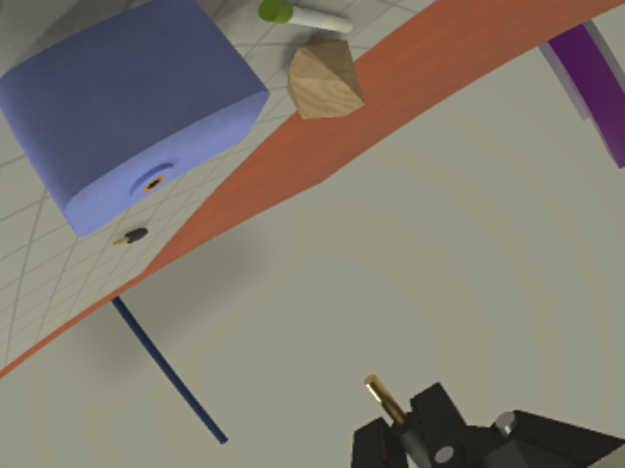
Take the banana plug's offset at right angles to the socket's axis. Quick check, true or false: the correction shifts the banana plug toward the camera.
False
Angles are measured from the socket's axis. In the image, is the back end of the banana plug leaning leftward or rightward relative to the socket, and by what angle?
Rightward, 4°
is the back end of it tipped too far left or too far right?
right
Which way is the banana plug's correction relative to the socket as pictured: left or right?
Left
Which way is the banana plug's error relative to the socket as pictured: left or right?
Right
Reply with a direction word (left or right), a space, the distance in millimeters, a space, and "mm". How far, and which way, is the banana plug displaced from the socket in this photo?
right 18.2 mm
